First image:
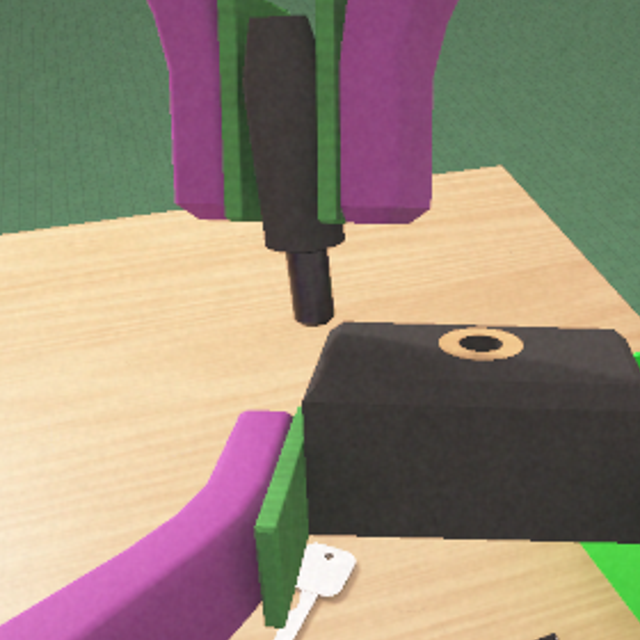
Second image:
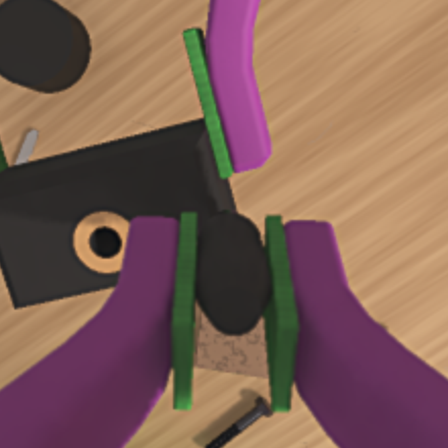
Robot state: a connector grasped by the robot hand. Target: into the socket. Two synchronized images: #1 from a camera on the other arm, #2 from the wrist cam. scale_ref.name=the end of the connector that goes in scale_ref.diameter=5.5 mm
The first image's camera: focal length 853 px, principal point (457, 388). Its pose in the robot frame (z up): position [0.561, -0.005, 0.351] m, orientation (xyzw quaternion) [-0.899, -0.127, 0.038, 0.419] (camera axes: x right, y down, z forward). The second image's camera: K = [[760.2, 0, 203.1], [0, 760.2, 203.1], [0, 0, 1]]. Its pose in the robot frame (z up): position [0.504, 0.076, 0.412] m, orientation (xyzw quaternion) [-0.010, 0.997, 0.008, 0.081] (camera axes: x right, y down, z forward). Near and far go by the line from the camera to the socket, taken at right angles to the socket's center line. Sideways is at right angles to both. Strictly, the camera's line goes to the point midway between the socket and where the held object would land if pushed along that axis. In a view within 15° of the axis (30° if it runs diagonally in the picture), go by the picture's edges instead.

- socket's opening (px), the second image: (105, 242)
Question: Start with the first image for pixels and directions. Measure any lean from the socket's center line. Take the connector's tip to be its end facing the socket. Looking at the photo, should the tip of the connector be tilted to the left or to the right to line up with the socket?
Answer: To the left.
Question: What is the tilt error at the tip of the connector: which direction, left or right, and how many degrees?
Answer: Right, 4.2°
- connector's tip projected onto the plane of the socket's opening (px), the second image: (228, 220)
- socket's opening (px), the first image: (480, 343)
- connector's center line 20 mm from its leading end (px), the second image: (231, 262)
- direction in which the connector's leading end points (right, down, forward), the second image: [0.01, -0.26, 0.96]
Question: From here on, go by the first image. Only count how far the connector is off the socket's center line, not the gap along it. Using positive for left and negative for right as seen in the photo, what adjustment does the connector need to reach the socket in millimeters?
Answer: -22 mm
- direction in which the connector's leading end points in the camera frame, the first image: [0.05, 0.91, 0.41]
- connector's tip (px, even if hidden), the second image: (228, 223)
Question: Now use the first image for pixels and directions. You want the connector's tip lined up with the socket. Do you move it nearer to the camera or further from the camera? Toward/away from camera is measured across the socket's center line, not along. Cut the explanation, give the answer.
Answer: nearer
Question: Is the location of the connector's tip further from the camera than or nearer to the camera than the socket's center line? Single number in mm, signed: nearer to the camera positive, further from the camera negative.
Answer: -3
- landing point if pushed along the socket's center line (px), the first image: (315, 336)
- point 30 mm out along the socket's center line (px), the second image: (60, 310)
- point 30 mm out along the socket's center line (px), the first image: (490, 112)
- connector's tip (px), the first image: (315, 322)
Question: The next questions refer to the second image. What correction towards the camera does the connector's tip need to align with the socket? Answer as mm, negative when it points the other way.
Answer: -13
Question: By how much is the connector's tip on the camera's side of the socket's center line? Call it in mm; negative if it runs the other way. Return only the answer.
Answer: +13
